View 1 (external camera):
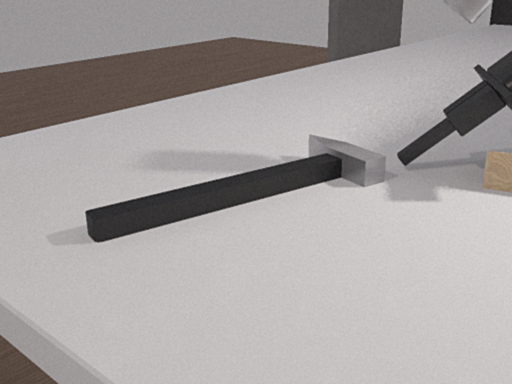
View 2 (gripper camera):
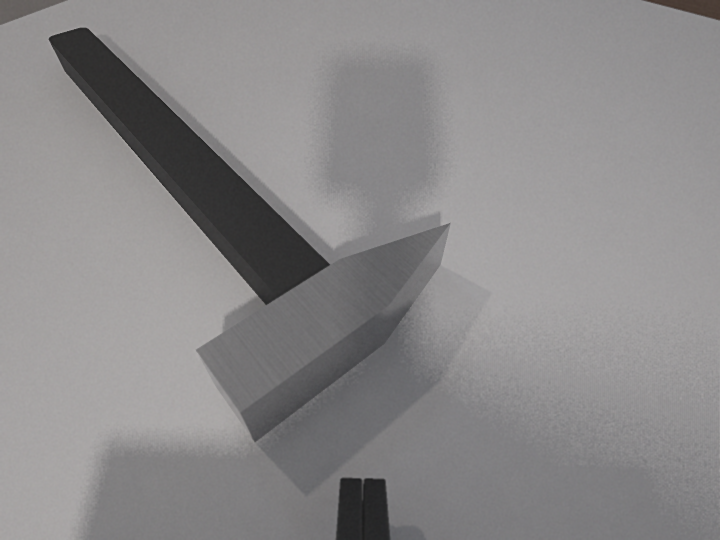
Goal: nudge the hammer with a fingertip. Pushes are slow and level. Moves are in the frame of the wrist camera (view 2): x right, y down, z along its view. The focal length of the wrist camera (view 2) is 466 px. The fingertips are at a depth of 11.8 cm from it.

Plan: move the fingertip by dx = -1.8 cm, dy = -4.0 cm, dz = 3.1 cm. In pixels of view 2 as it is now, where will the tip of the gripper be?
(305, 322)

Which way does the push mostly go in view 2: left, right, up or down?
up

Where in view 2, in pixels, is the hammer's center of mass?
(296, 292)

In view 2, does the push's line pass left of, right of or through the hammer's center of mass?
Through it

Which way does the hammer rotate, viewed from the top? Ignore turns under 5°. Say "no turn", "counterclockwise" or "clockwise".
no turn

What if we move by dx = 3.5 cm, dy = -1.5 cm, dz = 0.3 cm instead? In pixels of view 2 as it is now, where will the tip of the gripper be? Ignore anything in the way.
(497, 430)
